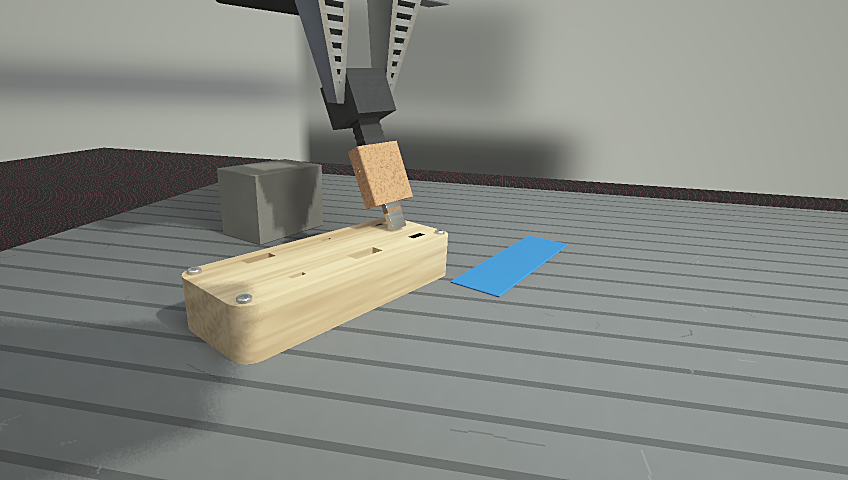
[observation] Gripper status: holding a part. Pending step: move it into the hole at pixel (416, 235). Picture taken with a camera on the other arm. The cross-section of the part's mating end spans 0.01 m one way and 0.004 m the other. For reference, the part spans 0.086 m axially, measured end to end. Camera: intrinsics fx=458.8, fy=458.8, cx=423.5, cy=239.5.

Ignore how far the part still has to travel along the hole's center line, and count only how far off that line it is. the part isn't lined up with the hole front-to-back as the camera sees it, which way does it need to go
forward, toward the camera

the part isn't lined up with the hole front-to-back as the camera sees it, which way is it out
back, away from the camera

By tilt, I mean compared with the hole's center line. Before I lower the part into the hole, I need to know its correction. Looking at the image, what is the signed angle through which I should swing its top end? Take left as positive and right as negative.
-19°

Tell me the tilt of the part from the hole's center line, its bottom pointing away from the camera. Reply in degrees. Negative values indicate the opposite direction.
-16

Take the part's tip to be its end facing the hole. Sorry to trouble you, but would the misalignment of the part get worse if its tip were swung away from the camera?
No
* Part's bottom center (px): (397, 228)
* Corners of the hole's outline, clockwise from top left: (407, 236), (419, 232), (425, 234), (413, 238)
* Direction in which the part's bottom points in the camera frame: [0.29, 0.96, 0.05]
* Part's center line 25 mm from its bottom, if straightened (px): (399, 184)
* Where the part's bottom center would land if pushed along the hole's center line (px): (397, 230)
